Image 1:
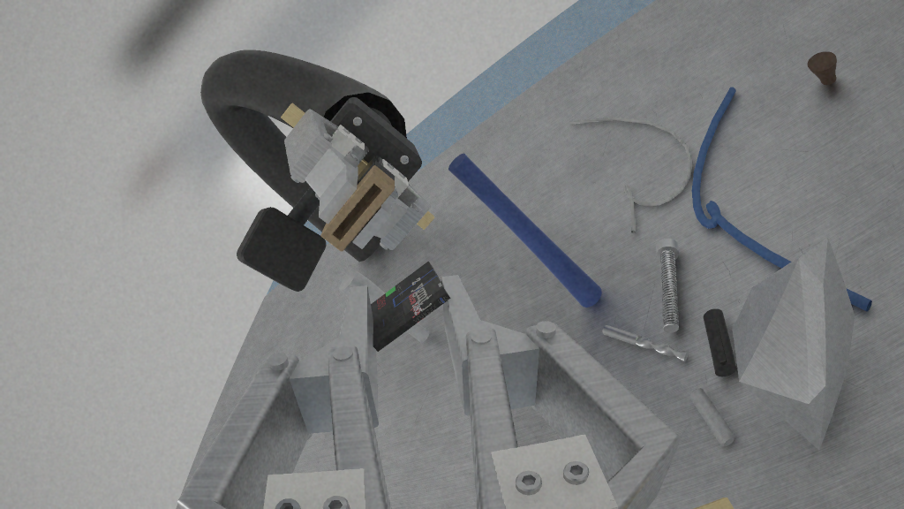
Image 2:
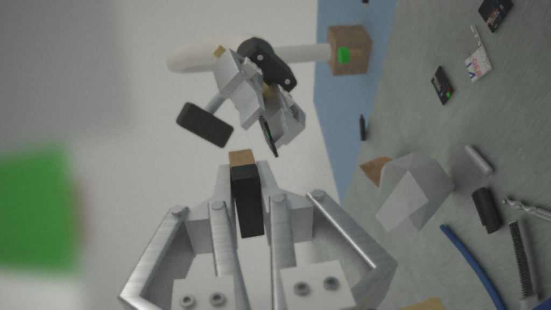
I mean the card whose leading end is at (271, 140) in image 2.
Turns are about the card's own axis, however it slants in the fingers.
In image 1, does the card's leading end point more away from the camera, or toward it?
away
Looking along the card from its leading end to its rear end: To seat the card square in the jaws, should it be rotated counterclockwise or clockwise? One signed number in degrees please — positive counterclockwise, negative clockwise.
30.5
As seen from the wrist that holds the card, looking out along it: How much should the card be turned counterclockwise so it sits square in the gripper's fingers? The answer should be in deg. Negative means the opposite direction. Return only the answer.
-30.5
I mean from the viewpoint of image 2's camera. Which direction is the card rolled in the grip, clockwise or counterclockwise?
clockwise
